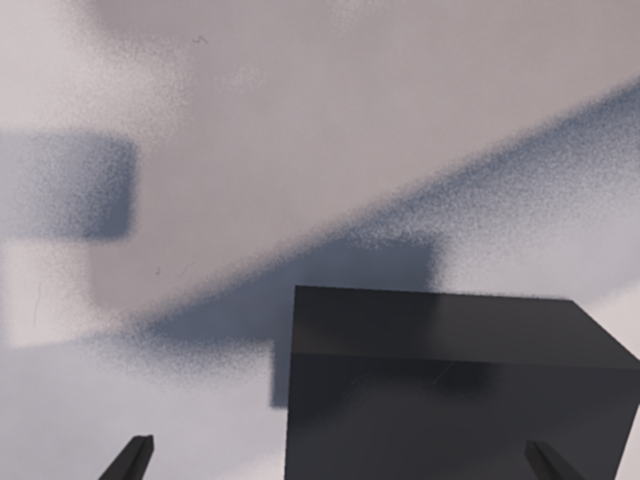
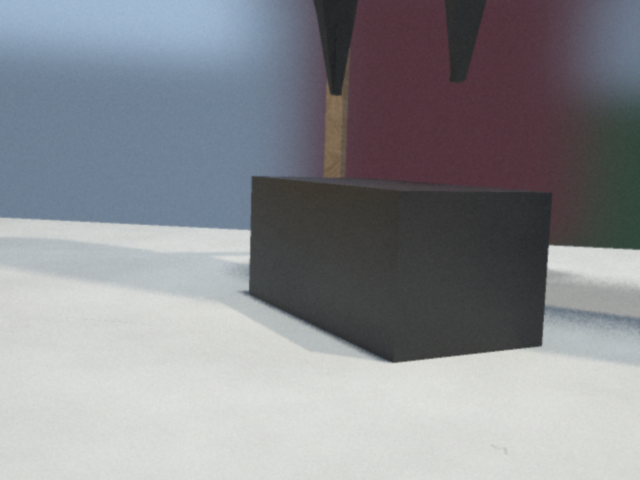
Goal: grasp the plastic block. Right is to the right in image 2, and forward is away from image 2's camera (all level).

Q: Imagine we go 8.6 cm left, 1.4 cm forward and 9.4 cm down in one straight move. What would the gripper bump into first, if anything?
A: The plastic block
